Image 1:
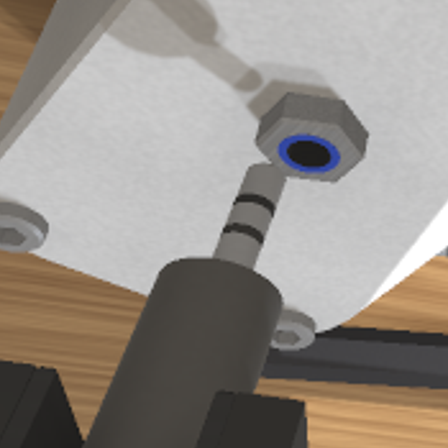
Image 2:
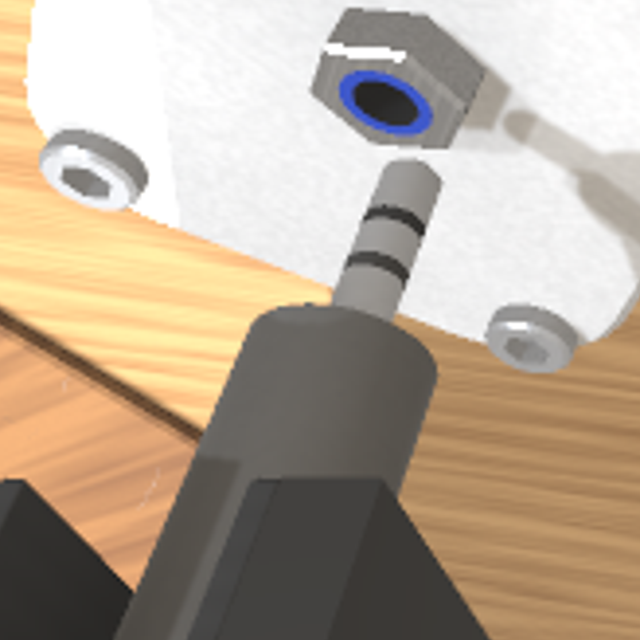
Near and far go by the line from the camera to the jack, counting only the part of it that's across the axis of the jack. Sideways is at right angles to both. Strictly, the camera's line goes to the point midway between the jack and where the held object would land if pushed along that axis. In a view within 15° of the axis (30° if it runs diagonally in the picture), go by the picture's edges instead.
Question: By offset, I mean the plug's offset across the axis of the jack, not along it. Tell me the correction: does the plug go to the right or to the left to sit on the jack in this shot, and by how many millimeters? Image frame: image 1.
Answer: To the right, 3 millimeters
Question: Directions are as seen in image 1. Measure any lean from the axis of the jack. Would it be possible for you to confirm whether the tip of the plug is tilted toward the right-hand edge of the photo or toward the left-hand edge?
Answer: It is tilted toward the right-hand edge.
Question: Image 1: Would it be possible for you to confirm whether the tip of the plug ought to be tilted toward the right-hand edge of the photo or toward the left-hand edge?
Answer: It ought to be tilted toward the left-hand edge.
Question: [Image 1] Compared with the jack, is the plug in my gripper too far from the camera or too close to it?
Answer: It's too close to the camera.
